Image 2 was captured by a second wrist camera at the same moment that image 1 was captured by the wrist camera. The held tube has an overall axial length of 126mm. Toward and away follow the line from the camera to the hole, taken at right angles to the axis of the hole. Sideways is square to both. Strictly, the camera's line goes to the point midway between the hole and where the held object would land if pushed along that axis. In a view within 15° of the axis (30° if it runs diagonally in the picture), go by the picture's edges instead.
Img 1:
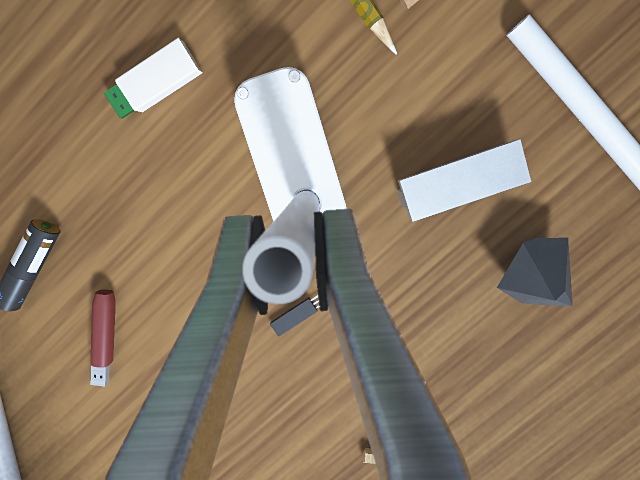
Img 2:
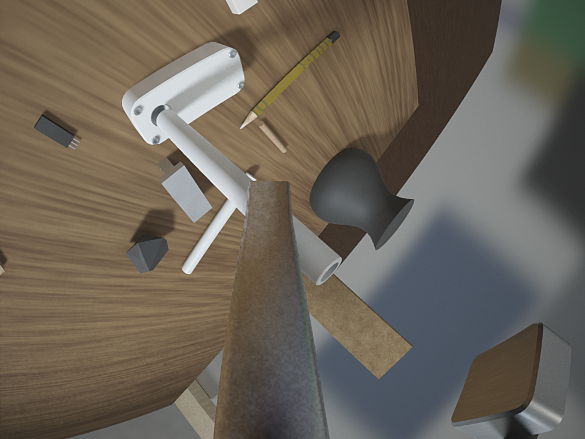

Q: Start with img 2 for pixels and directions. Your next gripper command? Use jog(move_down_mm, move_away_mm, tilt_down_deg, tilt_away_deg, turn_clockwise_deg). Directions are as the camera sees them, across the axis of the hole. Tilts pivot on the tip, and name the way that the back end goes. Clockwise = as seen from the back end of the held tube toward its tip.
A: jog(0.0, 0.0, 0, 0, 0)
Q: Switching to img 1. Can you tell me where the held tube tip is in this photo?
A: (305, 204)
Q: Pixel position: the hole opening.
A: (306, 203)
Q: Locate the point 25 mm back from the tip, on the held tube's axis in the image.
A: (303, 210)
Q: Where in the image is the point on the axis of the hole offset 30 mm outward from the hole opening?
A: (303, 210)
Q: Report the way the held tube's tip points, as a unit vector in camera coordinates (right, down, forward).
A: [0.01, -0.17, 0.98]
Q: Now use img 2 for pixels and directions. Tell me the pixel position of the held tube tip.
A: (166, 119)
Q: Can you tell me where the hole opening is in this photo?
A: (162, 115)
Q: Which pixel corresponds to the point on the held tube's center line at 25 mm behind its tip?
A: (184, 136)
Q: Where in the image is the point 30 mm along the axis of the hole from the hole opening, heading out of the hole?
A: (182, 135)
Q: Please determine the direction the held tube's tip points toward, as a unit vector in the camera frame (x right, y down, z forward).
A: [-0.67, -0.60, 0.44]
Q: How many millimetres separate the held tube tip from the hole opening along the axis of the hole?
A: 6.7 mm
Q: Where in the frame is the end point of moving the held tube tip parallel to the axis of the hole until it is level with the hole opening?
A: (162, 115)
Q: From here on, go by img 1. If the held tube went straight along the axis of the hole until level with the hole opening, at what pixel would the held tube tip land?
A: (306, 203)
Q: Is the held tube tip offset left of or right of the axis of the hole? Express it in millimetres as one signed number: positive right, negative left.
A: 0.0
